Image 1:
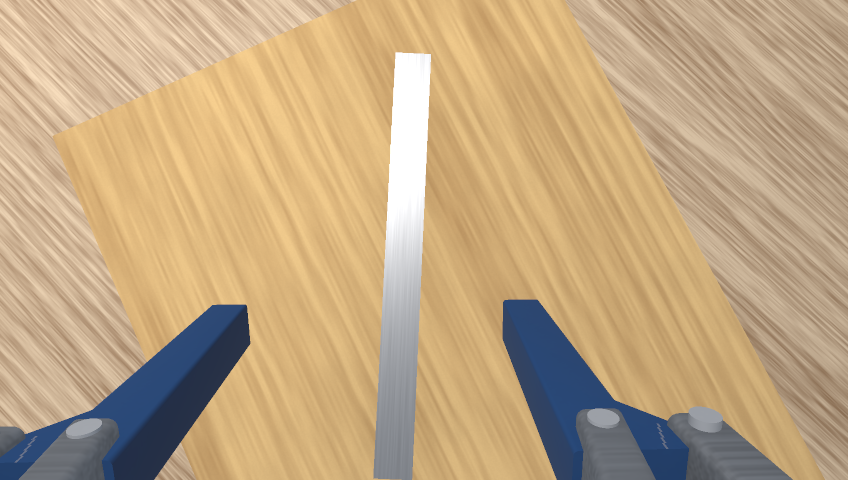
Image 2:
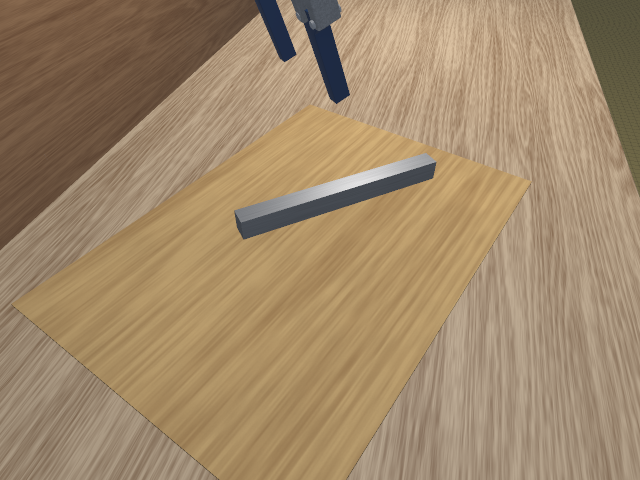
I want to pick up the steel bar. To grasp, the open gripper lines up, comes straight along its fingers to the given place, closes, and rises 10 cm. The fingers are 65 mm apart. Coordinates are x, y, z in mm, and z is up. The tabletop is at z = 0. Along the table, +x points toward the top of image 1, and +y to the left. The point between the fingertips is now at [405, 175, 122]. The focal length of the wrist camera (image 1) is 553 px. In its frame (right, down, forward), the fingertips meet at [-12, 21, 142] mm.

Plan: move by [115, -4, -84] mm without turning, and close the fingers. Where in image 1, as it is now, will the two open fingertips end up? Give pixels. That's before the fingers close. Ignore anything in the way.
[327, 48] and [478, 46]

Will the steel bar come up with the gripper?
No

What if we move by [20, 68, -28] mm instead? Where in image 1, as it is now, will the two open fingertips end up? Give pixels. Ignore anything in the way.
[56, 255] and [267, 252]

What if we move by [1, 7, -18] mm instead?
[241, 321] and [467, 317]

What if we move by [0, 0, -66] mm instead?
[302, 318] and [475, 315]

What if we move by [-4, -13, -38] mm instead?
[324, 334] and [524, 331]
